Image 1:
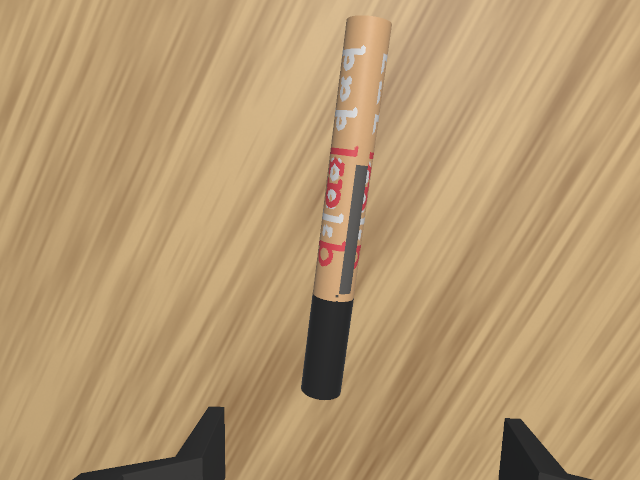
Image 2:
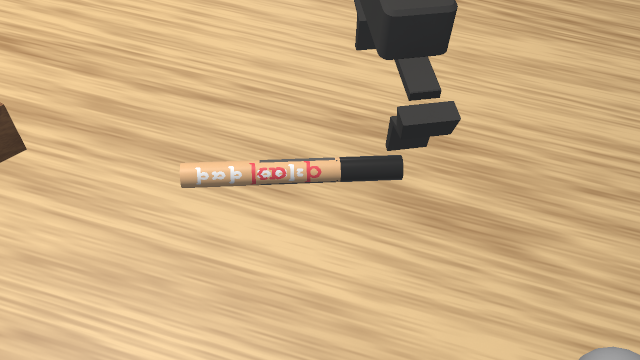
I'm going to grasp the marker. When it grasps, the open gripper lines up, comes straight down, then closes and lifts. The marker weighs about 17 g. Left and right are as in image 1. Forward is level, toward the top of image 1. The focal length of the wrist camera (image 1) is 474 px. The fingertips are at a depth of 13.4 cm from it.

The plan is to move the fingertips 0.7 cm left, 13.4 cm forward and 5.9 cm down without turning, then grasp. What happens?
It's held firmly, and lifts cleanly.
